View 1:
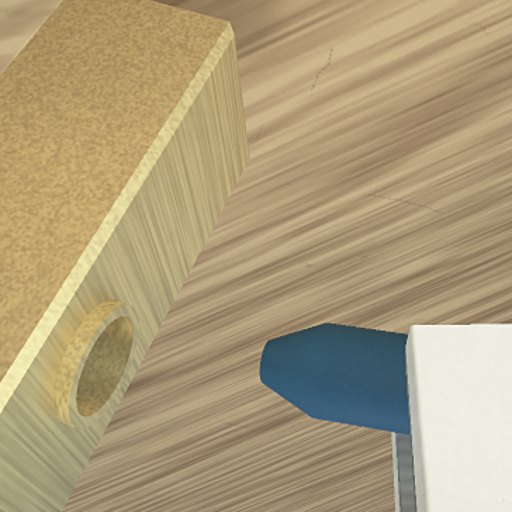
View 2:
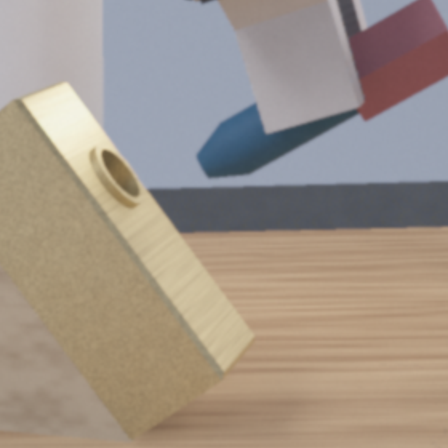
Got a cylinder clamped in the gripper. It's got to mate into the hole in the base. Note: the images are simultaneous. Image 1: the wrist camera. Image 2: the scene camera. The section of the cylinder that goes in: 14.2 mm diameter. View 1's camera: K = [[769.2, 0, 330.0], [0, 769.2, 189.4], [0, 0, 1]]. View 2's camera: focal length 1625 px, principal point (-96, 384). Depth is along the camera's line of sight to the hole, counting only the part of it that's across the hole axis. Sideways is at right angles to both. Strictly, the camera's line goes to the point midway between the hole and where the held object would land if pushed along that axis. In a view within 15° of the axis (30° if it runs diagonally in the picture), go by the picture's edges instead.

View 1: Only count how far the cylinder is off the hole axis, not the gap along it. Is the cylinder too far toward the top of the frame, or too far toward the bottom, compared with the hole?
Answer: Too far toward the top
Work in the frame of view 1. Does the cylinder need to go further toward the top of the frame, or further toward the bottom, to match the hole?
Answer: Further toward the bottom
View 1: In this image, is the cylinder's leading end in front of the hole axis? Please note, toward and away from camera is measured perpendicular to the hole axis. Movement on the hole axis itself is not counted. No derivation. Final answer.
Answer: No
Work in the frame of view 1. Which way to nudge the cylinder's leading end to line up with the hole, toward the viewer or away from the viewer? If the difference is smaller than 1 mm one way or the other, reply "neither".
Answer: Toward
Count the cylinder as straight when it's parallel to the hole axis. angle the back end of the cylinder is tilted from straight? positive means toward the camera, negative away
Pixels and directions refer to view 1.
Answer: +6°
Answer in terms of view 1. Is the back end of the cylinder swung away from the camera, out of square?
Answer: No
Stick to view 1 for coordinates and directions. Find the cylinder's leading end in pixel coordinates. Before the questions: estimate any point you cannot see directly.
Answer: (266, 361)
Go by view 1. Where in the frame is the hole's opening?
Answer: (106, 365)
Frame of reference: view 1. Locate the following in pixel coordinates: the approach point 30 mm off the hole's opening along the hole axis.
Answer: (302, 439)
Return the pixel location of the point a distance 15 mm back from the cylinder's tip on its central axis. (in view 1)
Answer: (362, 376)
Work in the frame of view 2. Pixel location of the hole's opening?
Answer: (120, 173)
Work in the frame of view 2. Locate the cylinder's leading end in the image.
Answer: (202, 166)
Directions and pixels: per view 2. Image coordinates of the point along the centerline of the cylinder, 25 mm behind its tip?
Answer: (298, 113)
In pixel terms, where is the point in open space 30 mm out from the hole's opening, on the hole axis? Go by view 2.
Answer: (216, 99)
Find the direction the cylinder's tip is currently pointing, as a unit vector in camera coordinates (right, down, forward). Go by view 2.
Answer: [-0.82, 0.45, 0.36]
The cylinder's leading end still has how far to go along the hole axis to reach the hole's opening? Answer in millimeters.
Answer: 19.7 mm
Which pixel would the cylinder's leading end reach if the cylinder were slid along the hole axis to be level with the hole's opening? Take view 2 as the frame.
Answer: (139, 214)
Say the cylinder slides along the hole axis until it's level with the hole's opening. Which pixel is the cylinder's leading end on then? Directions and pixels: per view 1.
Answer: (151, 320)
